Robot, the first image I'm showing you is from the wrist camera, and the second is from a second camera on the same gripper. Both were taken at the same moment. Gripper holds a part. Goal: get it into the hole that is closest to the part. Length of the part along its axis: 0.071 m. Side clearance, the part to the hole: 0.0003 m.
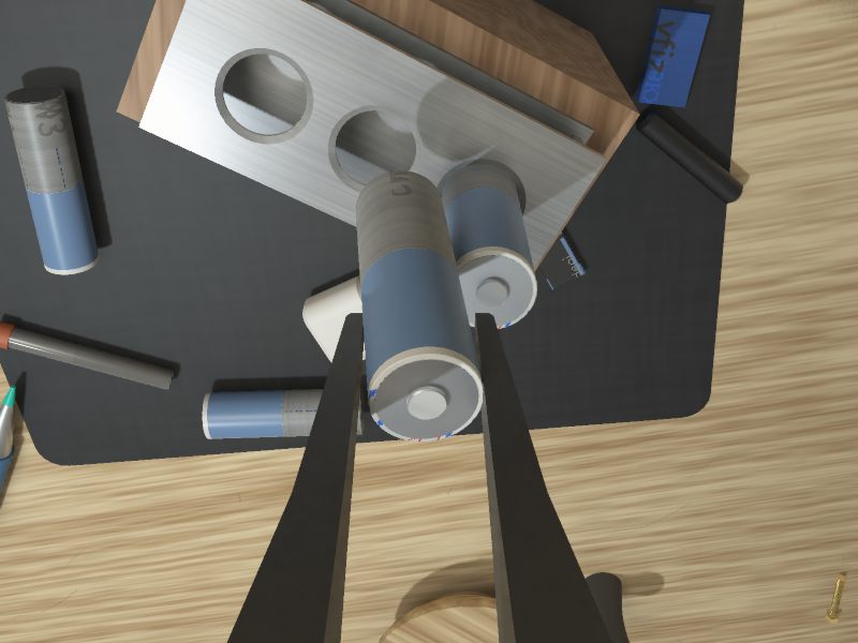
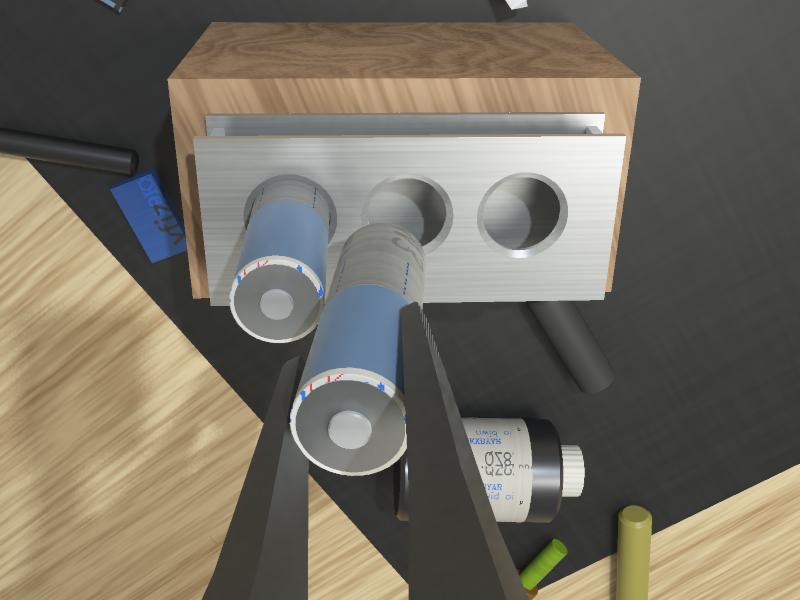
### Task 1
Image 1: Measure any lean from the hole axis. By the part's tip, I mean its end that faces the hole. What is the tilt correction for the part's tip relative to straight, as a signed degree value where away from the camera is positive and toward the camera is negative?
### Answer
+4°

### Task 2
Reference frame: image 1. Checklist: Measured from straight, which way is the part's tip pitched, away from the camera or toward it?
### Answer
The tip is pitched 4° toward the camera.

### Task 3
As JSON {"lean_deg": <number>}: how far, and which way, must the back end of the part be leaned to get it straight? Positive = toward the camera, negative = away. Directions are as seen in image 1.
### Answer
{"lean_deg": 4}

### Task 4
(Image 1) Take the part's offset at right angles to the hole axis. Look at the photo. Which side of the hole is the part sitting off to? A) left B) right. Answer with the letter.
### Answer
B

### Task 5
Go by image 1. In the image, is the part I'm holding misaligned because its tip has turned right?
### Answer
No

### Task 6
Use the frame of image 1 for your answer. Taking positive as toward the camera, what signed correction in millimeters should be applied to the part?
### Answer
+2.7 mm

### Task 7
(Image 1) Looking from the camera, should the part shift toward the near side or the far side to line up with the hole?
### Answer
Near side
